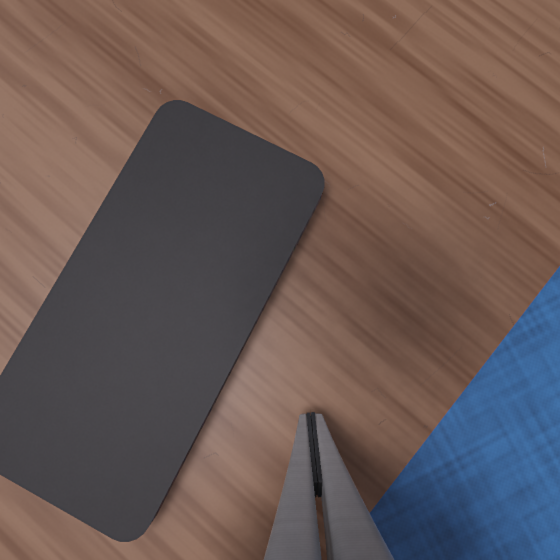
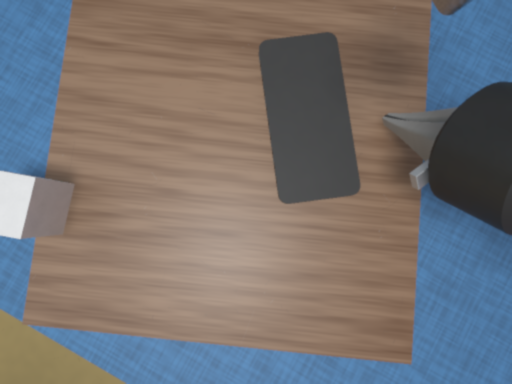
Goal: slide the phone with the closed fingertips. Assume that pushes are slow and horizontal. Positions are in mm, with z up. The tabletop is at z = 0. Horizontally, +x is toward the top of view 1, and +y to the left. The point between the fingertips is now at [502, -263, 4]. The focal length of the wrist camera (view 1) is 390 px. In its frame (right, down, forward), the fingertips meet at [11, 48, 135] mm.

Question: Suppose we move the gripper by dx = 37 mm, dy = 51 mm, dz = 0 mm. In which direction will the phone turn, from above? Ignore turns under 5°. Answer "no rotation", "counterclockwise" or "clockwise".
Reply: no rotation

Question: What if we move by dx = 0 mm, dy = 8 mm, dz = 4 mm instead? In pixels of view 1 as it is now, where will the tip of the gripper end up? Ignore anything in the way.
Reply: [287, 422]
